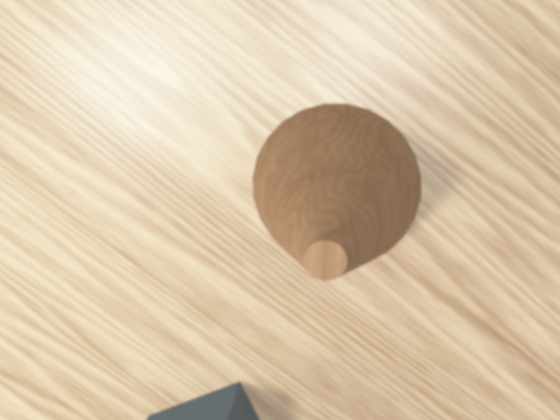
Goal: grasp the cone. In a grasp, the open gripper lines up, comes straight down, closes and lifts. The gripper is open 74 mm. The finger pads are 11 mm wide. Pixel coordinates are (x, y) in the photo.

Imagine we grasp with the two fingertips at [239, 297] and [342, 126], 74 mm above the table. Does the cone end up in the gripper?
No
